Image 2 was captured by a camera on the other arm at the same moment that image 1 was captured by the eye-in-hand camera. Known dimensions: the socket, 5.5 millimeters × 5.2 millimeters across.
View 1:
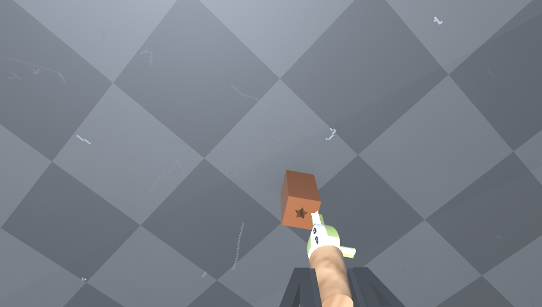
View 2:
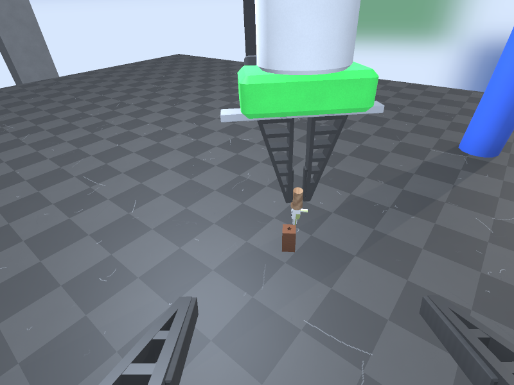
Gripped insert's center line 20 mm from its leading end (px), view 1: (324, 250)
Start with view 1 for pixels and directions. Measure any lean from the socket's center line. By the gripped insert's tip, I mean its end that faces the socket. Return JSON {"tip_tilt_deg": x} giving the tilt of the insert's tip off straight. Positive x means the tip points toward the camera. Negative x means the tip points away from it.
{"tip_tilt_deg": 4.8}
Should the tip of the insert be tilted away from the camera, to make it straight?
Yes
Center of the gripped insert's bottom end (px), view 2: (294, 224)
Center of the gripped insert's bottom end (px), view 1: (316, 215)
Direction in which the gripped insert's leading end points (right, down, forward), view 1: [-0.02, -0.44, 0.90]
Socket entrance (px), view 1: (301, 213)
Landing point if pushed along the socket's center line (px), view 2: (294, 227)
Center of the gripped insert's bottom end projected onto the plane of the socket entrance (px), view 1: (314, 209)
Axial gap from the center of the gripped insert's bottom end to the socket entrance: 4 mm
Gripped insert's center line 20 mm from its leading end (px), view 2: (296, 209)
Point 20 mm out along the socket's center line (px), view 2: (289, 212)
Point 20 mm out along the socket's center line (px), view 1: (305, 243)
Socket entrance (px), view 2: (289, 228)
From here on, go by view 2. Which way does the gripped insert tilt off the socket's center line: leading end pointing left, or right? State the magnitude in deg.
2.3° left
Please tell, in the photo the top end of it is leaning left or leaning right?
right
